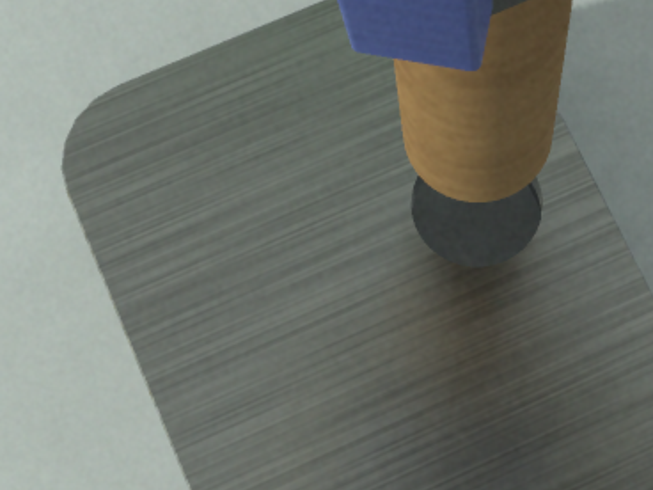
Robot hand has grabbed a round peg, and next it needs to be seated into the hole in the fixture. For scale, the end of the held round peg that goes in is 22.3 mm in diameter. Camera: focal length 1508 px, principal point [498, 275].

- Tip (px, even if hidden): [477, 136]
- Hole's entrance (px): [477, 203]
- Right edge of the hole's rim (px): [542, 204]
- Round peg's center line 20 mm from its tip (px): [478, 84]
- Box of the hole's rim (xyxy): [411, 141, 542, 266]
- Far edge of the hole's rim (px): [477, 141]
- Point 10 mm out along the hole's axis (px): [477, 184]
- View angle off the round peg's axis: 21°
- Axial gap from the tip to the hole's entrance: 32.2 mm
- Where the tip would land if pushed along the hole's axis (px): [477, 203]
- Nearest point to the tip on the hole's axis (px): [477, 136]
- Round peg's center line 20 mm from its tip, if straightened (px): [478, 84]
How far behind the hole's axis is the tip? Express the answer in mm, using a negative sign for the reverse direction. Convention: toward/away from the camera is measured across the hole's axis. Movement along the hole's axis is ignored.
0.0
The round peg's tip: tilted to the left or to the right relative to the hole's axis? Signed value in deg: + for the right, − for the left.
0
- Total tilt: 0°
